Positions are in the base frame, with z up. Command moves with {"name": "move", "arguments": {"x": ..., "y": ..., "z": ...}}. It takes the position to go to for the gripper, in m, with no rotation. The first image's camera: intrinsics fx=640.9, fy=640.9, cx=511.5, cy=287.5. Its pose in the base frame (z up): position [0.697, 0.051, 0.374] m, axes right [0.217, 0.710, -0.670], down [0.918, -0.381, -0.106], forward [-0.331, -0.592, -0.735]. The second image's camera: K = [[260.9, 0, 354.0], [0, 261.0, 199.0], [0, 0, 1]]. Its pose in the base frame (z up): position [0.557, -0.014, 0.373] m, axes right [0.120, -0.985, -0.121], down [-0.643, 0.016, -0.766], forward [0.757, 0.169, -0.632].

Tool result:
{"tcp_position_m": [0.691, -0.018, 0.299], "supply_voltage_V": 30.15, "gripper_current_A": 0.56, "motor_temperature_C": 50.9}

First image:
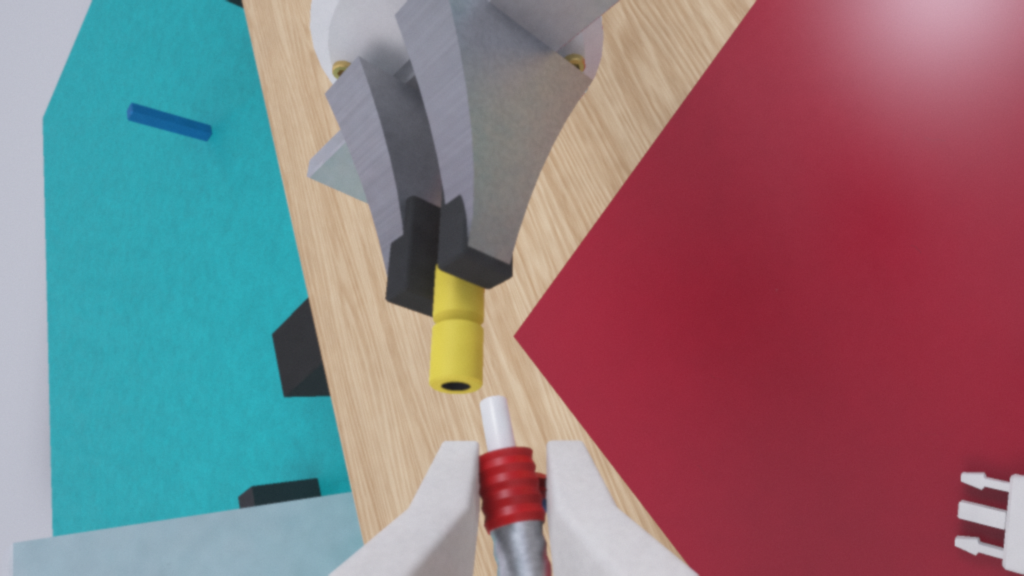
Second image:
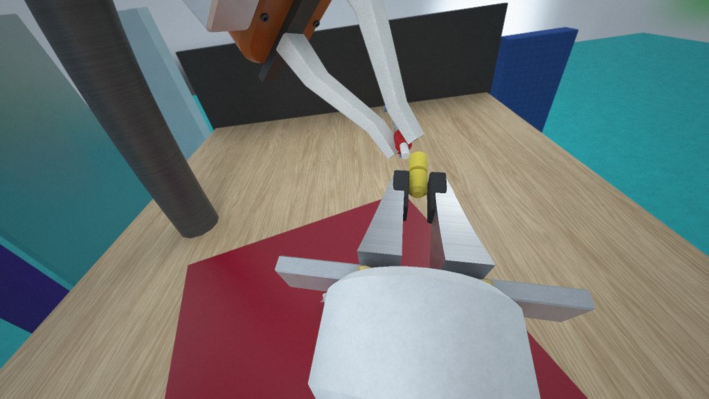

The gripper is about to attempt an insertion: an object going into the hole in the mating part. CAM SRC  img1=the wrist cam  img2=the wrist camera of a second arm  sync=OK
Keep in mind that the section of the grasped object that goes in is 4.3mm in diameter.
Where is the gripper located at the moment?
[0.691, -0.018, 0.299]
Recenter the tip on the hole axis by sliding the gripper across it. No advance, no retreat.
{"name": "move", "arguments": {"x": 0.690, "y": -0.024, "z": 0.301}}
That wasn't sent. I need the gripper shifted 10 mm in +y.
{"name": "move", "arguments": {"x": 0.691, "y": -0.008, "z": 0.299}}
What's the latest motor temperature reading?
50.9 C
